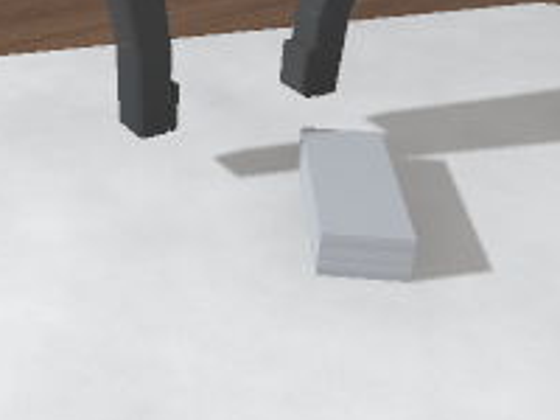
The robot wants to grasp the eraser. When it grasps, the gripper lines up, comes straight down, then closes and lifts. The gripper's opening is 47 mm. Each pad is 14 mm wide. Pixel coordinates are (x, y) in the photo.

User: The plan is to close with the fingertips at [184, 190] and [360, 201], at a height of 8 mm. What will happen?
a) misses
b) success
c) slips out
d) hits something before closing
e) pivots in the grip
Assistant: d
